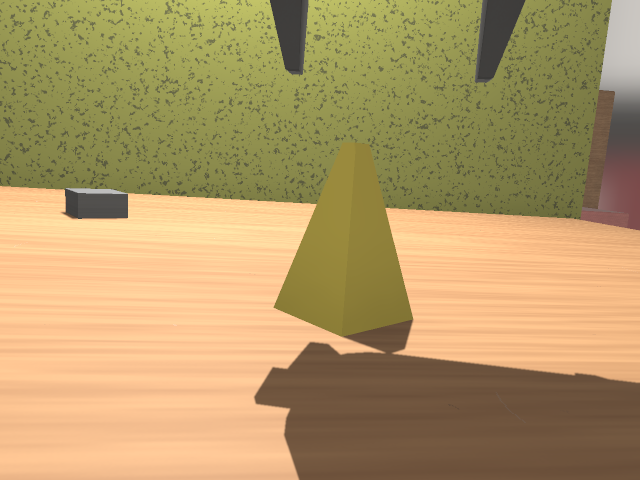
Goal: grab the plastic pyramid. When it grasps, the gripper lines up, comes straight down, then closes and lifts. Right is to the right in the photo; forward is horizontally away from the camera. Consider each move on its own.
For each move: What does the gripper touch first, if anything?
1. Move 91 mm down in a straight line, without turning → The plastic pyramid
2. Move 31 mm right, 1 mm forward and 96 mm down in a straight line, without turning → The plastic pyramid
